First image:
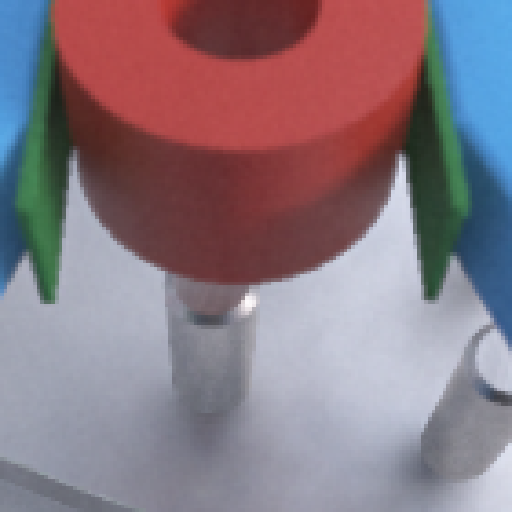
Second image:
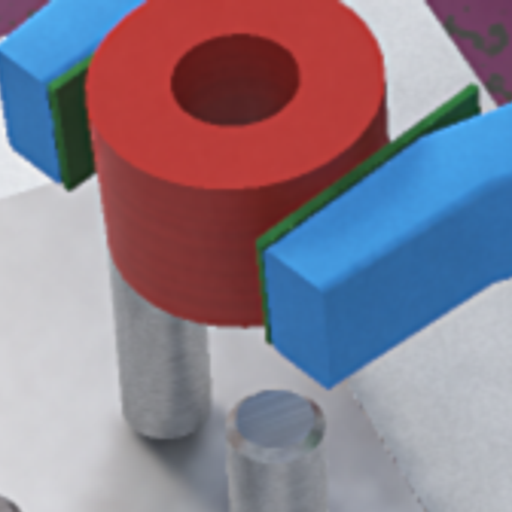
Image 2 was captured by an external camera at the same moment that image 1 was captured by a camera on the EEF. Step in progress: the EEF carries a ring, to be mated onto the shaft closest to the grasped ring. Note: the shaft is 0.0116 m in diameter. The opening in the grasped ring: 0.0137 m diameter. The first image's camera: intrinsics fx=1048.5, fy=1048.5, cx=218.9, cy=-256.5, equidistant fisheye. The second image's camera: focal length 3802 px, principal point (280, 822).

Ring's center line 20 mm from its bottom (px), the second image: (236, 89)
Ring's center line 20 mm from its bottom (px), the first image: (240, 10)
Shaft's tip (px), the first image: (211, 281)
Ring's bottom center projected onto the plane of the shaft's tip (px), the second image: (259, 407)
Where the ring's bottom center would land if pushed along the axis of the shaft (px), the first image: (233, 280)
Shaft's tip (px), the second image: (275, 418)
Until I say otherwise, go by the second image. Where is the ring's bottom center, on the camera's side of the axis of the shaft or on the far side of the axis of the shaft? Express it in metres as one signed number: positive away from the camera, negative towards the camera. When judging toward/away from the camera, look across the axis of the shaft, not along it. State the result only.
+0.0019
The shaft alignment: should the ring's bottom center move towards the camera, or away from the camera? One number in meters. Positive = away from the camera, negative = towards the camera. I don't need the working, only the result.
-0.0019
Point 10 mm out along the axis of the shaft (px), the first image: (211, 243)
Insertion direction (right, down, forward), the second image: [0.03, 0.60, 0.80]
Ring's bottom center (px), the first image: (237, 149)
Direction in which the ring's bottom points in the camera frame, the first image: [0.00, 0.85, 0.52]
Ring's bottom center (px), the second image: (249, 222)
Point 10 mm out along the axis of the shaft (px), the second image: (272, 358)
